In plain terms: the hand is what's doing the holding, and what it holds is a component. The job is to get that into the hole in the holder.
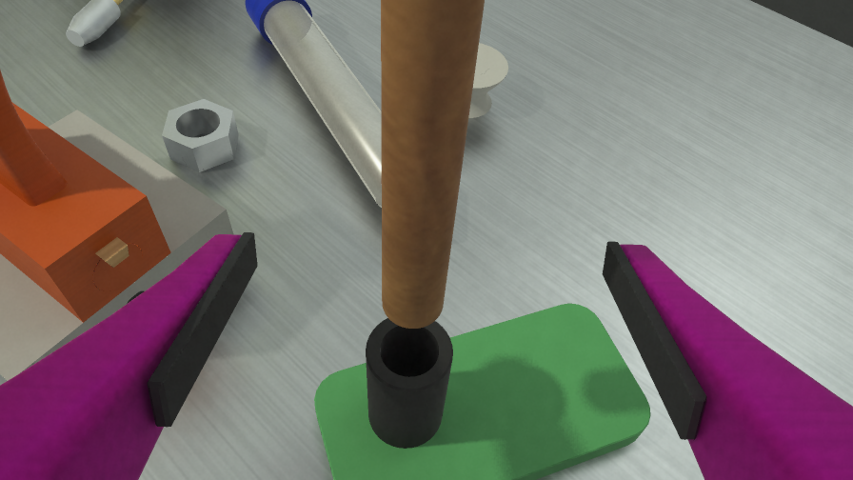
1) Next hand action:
It's lined up and straight, so guide it straight in.
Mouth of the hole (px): (409, 349)
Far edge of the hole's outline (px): (411, 324)
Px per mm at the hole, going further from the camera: 4.7
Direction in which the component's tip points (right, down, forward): [-0.06, 0.62, 0.78]
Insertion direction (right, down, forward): [-0.06, 0.62, 0.78]
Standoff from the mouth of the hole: 16.9 mm
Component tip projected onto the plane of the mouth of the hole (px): (409, 349)
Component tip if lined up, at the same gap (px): (412, 301)
